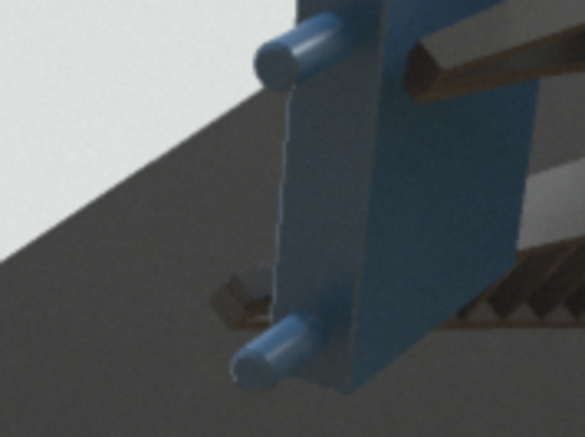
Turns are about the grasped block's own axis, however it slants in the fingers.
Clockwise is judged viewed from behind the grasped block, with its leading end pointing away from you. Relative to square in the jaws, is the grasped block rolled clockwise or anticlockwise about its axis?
Clockwise

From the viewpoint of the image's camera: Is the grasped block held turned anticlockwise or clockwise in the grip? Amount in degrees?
Anticlockwise, 32°

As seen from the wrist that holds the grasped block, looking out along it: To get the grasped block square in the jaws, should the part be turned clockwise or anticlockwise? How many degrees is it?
Anticlockwise, 32°
